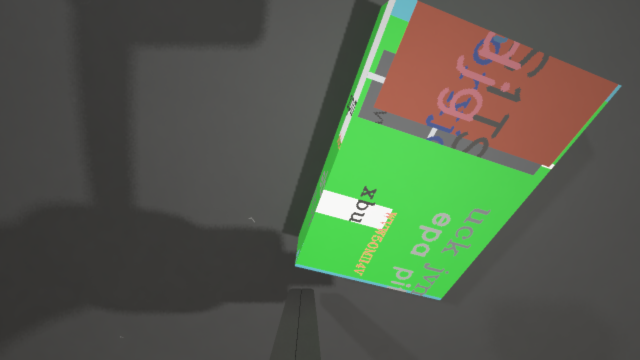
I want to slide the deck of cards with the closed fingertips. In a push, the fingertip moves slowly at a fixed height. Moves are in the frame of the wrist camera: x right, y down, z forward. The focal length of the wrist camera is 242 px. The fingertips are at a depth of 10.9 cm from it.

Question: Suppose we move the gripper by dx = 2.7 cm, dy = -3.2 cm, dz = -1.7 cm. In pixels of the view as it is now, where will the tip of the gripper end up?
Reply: (369, 229)

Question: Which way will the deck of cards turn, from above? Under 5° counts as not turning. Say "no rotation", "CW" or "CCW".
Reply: no rotation
